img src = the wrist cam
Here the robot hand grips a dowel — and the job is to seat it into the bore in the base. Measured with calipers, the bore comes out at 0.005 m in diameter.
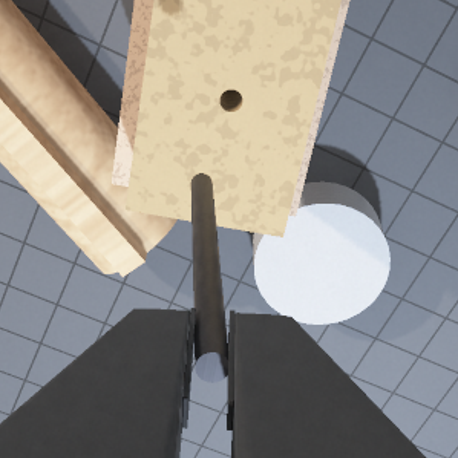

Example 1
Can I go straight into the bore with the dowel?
Not yet. Swing the dowel's back end 3° left and 4° away from the camera, pivoting on its leading end. Move the dowel 0.0050 m right and 0.0087 m toward the camera. Then push it straight in.
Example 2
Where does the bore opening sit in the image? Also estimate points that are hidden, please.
[231, 100]
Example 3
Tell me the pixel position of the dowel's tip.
[201, 183]
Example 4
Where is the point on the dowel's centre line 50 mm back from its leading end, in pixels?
[208, 294]
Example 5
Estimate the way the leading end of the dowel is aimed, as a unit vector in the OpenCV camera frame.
[-0.04, -0.46, 0.89]
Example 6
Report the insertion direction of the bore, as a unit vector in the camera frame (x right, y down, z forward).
[0.01, -0.51, 0.86]
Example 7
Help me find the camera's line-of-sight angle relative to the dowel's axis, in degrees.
18°
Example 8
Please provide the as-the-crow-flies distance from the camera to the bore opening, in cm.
19.0 cm
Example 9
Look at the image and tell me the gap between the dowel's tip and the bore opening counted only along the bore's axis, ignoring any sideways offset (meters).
0.0273 m
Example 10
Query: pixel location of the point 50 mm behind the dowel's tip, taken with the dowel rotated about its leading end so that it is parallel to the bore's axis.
[189, 313]
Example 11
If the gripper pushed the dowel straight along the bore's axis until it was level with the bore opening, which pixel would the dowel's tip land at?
[206, 137]
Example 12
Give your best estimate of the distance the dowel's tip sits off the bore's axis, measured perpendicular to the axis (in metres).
0.0100 m
